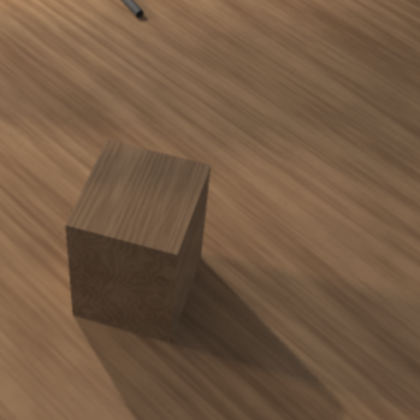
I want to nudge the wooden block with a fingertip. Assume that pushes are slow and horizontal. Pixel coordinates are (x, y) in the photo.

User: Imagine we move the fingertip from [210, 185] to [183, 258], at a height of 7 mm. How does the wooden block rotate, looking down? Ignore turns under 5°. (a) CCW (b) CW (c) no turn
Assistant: b
